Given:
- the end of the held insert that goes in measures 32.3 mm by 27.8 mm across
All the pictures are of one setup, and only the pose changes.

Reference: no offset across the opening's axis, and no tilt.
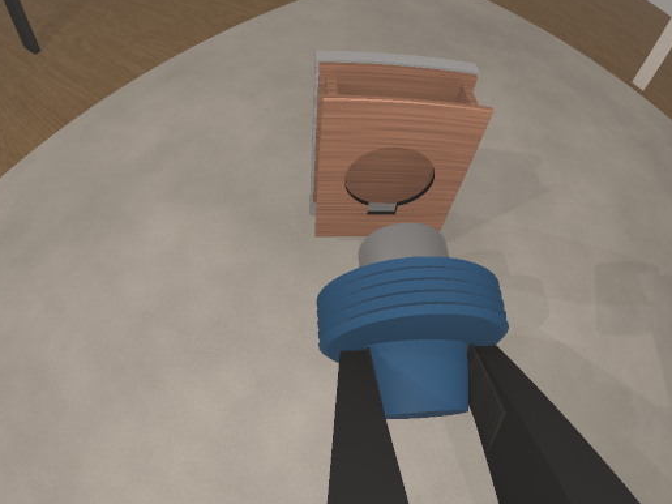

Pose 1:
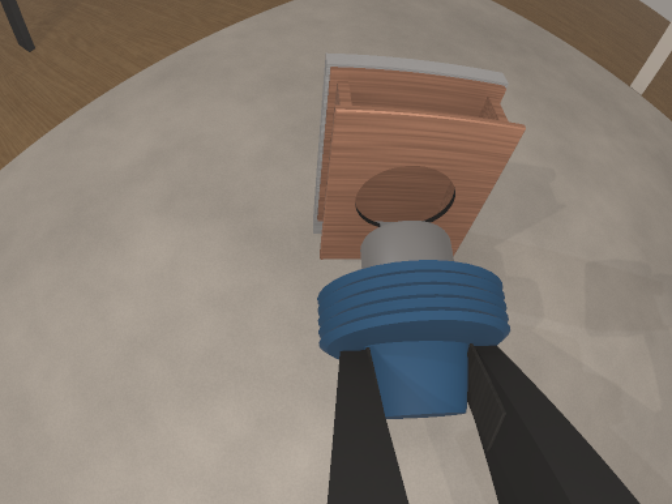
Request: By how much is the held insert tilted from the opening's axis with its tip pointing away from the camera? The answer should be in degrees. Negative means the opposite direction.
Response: -3.7

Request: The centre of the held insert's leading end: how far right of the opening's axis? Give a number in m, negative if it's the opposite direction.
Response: -0.003

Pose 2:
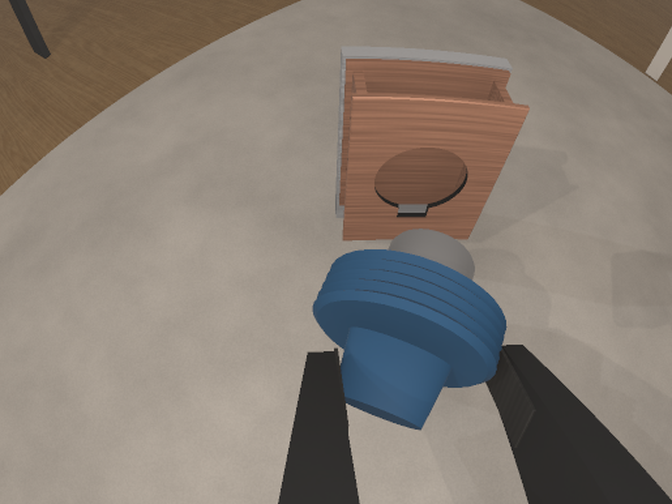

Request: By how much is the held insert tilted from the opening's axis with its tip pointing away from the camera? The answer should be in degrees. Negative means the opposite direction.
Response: 9.9

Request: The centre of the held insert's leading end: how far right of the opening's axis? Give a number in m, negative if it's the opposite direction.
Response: -0.002

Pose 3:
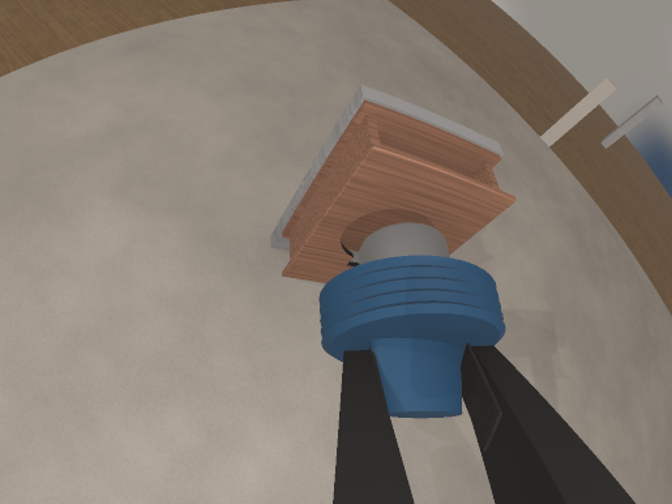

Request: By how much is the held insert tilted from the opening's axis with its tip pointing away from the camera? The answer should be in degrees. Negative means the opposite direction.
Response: 0.0

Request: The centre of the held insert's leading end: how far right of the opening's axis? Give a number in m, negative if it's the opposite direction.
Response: 0.004

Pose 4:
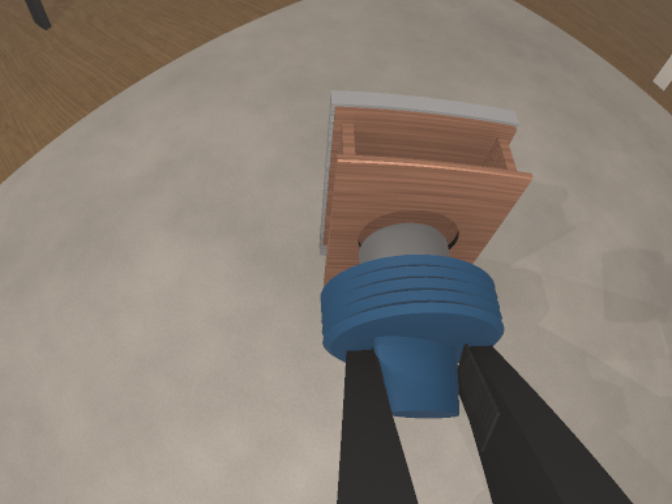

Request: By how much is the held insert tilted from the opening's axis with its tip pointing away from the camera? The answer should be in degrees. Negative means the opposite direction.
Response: 2.1

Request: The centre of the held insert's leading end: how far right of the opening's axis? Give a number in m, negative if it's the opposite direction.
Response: -0.002

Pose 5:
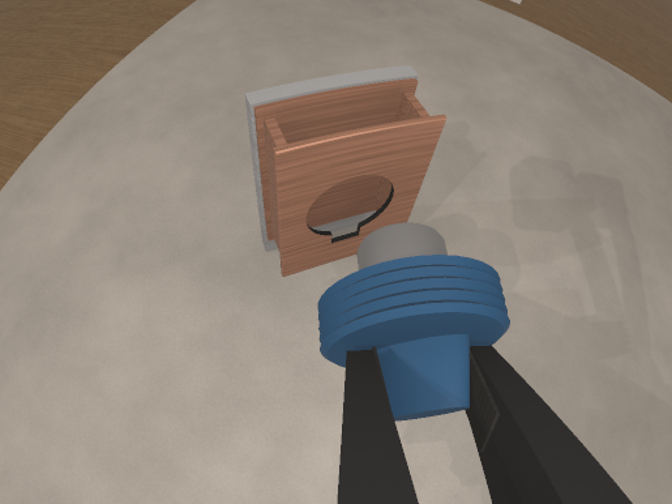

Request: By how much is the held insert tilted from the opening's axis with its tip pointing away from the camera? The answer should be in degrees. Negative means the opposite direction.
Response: 9.6

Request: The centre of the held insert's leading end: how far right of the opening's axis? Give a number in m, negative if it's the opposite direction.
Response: 0.008

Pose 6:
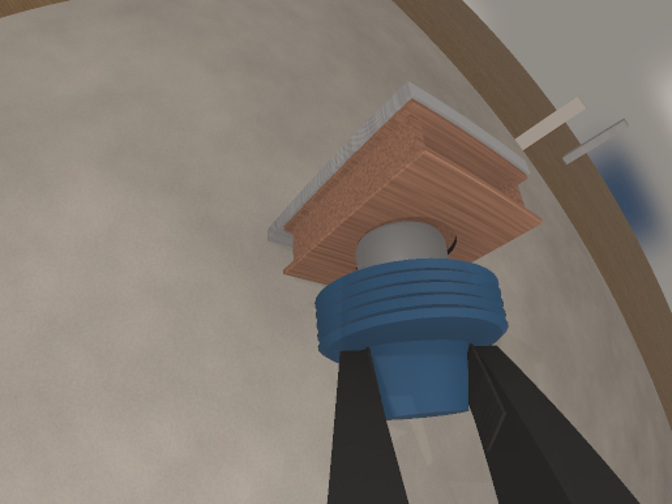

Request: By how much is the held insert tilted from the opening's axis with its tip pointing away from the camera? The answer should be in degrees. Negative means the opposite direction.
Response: -1.3

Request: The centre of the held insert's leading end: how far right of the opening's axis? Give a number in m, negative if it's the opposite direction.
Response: -0.002

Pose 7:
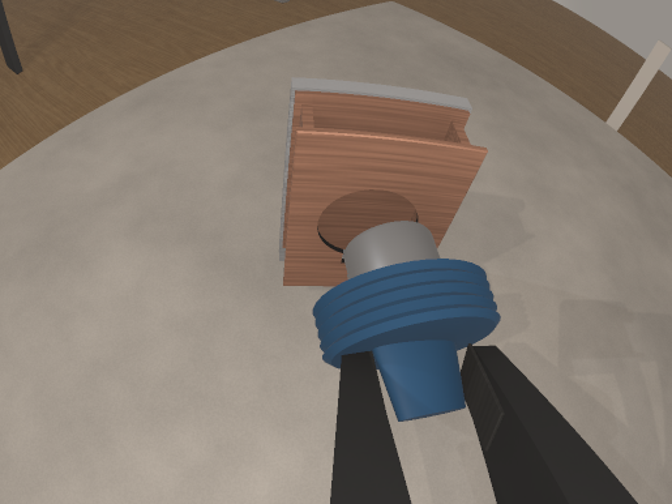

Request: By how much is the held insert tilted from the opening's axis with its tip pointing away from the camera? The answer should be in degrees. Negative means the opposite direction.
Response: -10.5

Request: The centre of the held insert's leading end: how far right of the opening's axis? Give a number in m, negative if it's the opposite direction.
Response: 0.005
